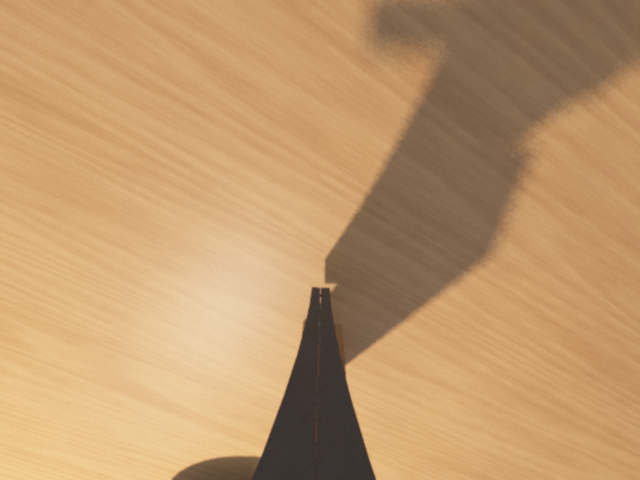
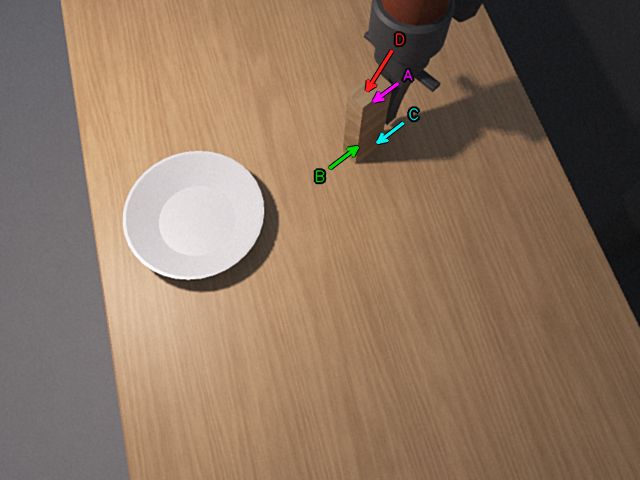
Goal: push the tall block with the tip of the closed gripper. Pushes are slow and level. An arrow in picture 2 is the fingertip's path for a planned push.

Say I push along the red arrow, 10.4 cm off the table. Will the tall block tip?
Yes
